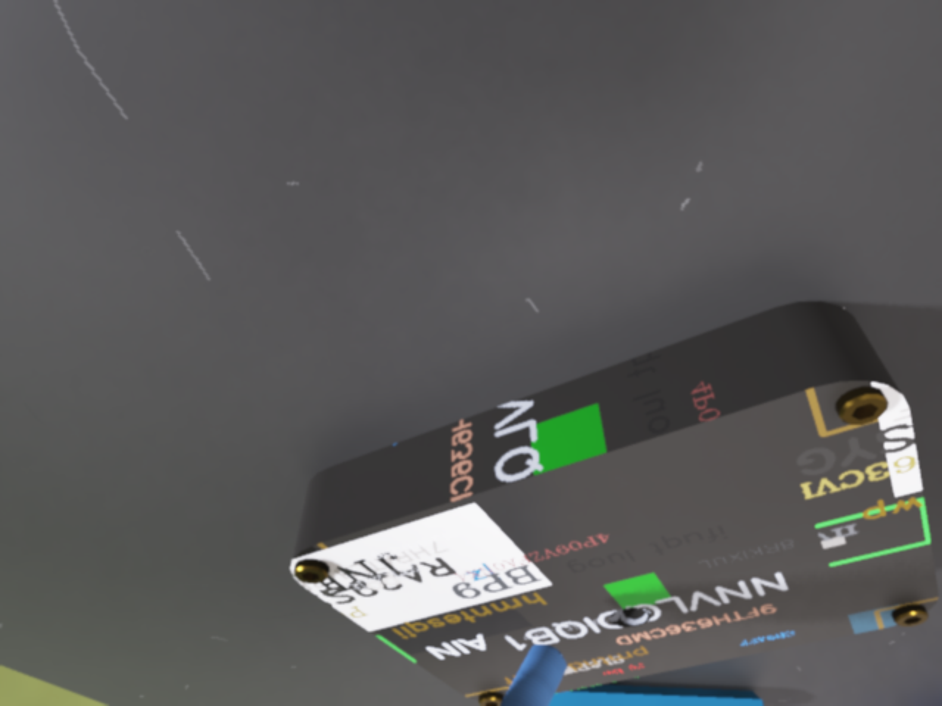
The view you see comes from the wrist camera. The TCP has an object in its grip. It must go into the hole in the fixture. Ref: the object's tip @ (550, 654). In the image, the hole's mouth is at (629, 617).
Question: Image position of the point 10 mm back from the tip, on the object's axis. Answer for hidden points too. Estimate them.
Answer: (525, 703)
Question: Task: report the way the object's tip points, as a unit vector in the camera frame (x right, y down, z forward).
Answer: [0.49, -0.45, 0.75]
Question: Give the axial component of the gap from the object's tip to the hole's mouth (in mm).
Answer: 10
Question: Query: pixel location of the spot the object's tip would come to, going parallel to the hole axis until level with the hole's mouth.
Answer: (545, 596)
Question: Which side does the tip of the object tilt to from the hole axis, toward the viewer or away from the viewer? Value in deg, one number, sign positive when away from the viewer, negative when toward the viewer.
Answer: 18
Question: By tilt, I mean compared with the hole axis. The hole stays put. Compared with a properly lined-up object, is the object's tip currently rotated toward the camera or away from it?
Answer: The tip is rotated 18° away from the camera.
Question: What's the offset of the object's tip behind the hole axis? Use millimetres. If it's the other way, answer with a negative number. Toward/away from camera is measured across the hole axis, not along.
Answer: -11
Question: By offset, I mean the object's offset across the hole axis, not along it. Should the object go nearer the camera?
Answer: No
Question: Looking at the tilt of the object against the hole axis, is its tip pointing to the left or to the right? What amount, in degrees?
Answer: 27 deg right
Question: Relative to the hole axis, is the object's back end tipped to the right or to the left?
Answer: left
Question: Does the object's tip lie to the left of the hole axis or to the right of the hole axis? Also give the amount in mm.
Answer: 15 mm left
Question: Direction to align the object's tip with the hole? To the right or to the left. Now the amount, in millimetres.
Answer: 15 mm right
